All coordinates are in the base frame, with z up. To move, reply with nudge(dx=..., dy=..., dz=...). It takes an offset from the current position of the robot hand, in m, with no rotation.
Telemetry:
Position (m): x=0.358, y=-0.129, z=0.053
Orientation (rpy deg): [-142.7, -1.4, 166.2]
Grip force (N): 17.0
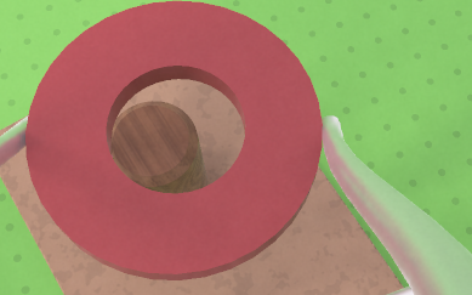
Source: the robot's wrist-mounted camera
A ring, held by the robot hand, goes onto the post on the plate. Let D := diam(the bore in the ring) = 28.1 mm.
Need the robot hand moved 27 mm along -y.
nudge(dx=0.000, dy=-0.027, dz=0.000)

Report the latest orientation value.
[-142.7, -1.4, 166.2]
